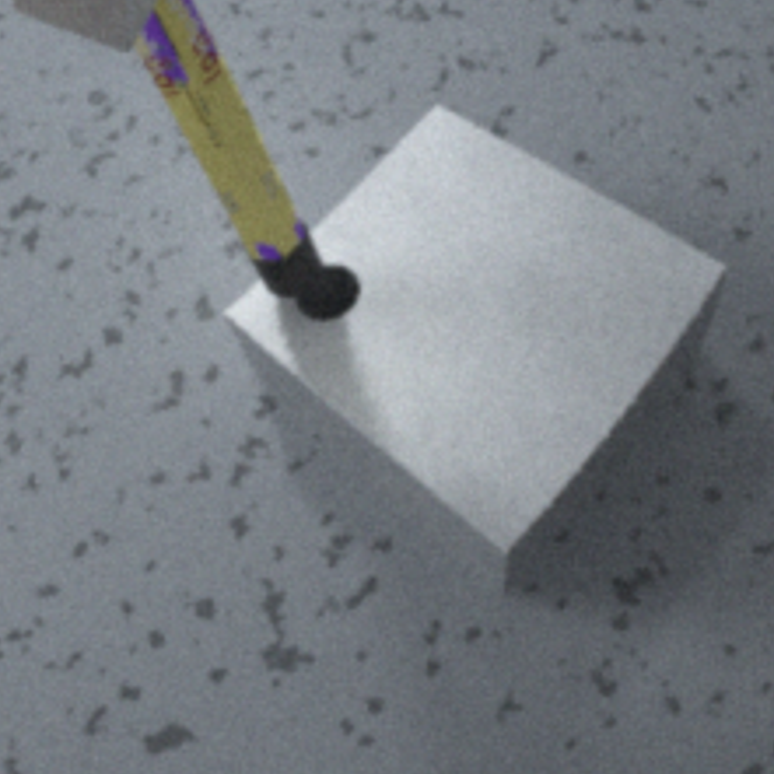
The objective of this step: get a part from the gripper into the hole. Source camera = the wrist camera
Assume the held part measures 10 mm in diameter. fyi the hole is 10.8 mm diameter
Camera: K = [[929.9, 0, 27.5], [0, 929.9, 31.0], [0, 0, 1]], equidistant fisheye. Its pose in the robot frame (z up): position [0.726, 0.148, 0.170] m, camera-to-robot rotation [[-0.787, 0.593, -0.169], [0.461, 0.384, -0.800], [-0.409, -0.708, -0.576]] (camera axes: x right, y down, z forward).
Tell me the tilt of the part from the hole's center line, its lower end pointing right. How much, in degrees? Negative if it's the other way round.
3.7

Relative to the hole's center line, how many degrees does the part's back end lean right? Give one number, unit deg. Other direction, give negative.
-3.7

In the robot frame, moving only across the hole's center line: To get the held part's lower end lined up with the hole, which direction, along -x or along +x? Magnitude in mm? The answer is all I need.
2.5 mm -x

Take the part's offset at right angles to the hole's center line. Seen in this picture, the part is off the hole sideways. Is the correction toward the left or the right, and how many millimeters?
Toward the right, 4.0 mm

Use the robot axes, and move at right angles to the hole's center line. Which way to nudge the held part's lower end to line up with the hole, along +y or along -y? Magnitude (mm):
4.3 mm +y

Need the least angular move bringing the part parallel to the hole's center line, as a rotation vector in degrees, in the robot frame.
[-7, -1, 0]

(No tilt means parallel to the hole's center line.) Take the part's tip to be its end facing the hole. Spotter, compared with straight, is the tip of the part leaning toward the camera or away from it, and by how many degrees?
Toward the camera, 6.5°

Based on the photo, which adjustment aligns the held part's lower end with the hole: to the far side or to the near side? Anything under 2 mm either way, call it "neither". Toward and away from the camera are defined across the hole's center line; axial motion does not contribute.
Near side

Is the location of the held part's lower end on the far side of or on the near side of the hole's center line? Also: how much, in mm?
2.8 mm to the far side
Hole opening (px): (327, 292)
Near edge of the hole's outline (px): (337, 318)
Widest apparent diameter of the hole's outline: 67 px
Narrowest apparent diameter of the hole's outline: 55 px
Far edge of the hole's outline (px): (318, 266)
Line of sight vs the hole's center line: 32.4°
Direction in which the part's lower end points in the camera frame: [0.47, 0.75, 0.47]
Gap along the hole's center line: 3.6 mm
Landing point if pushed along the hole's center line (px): (299, 287)
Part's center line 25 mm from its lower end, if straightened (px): (259, 183)
